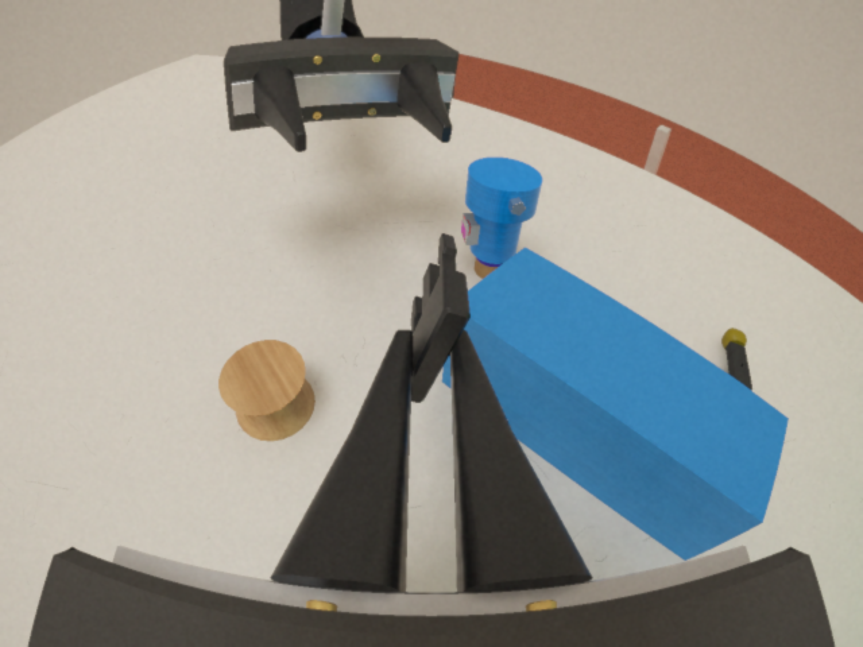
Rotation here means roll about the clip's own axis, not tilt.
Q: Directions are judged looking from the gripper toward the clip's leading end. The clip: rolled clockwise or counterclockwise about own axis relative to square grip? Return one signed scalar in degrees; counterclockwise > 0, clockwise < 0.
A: -20
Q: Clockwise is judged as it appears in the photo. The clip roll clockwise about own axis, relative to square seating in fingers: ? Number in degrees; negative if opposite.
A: +20
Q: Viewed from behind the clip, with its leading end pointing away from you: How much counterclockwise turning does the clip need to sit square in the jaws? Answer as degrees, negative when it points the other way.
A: +20
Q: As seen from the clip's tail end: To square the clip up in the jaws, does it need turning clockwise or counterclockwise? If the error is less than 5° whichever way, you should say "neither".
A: Counterclockwise
